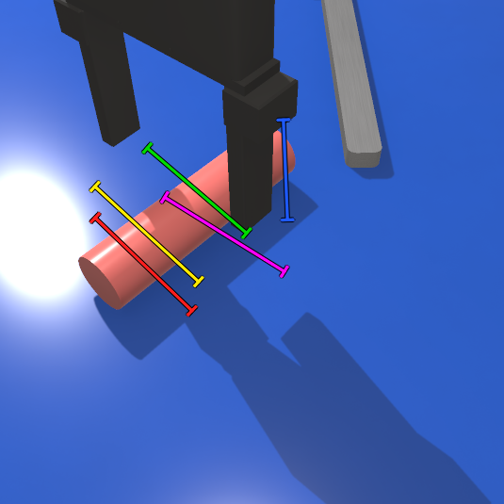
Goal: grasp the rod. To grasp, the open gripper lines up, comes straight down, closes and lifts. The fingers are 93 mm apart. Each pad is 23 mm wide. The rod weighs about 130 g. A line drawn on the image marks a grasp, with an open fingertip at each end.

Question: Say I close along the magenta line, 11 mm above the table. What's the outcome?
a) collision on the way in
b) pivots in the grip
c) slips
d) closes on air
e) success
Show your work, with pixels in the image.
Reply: Open fingertips: [164, 197] and [284, 271]
Way in: clear.
The fingers overlap it by 24 mm from their tips.
Width at the pads: 35 mm
Once gripped, the pads press on it head-on.
Weight: about 130 g
Center of mass: [194, 211], 1 mm horizontally from the middle of where it's gripped
The pads can hold that.
Answer: e
